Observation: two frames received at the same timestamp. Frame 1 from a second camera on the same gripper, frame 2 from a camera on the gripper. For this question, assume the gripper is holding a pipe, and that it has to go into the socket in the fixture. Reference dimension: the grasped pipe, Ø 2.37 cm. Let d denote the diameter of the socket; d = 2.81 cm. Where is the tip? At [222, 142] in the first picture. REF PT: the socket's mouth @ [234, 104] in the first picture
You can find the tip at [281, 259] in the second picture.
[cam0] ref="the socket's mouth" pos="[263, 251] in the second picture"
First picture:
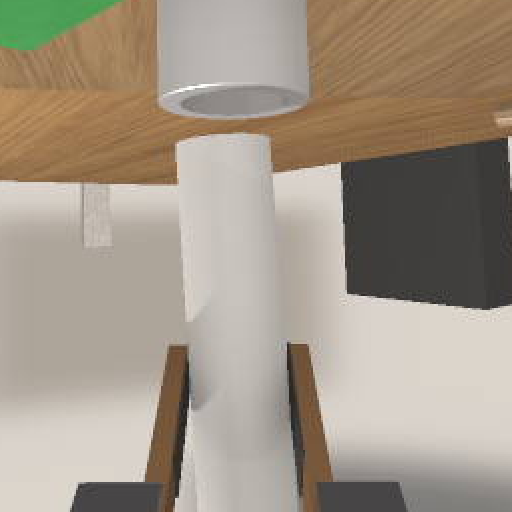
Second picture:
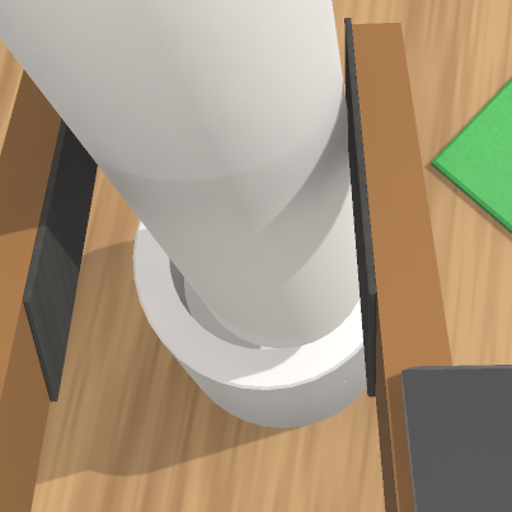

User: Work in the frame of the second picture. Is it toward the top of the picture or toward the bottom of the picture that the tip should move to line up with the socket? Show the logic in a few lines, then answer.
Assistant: Tip at [281, 259], socket at [263, 251]
Gap along the axis ≈ 10.6 mm
Pushed straight in, it lands at [285, 277]
Its miss has a component of 27.1 px toward the bottom of the picture
Scale that way ≈ 6.8 px/mm
Offset = 27.1 / 6.8 = 4.0 mm
Answer: Up
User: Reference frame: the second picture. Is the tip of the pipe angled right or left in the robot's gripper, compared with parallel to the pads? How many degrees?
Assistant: 4° right
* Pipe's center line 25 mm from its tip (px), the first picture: [229, 242]
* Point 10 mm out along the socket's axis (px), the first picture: [235, 142]
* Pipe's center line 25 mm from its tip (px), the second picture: [259, 207]
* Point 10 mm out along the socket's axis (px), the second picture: [258, 233]
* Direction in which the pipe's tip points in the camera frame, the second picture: [0.15, 0.43, 0.89]
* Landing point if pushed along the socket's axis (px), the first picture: [221, 100]
